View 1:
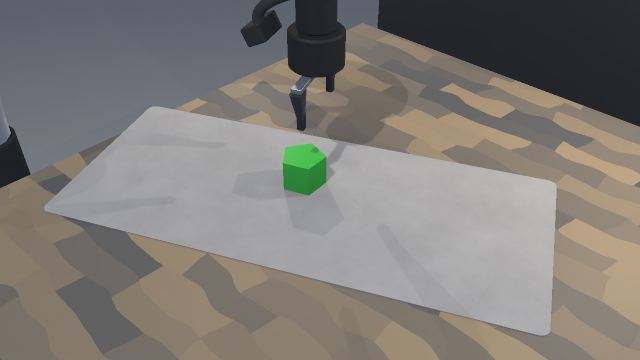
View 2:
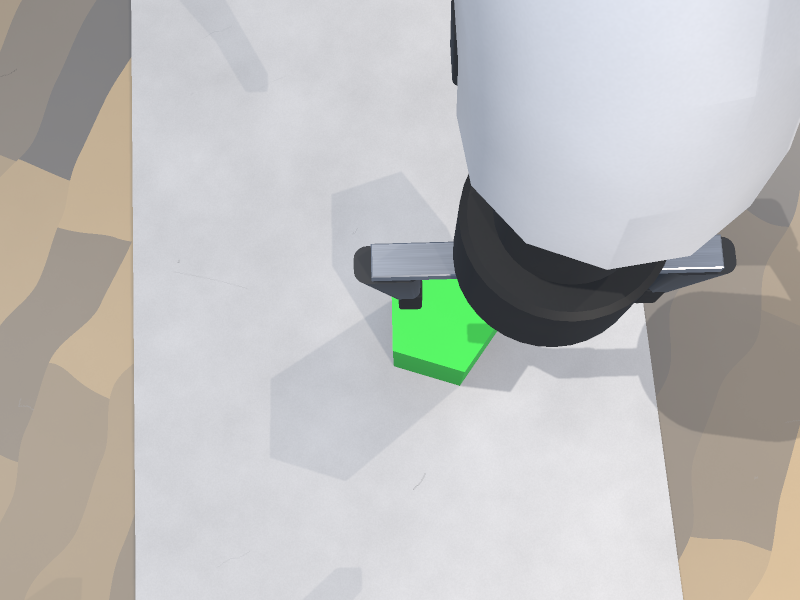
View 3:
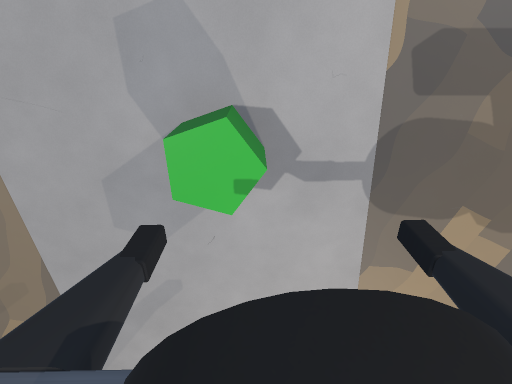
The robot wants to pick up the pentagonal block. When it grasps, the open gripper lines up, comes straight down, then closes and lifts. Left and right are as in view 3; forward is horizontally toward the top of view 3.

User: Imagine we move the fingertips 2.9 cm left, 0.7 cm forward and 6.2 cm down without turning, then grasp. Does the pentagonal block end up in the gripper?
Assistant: Yes
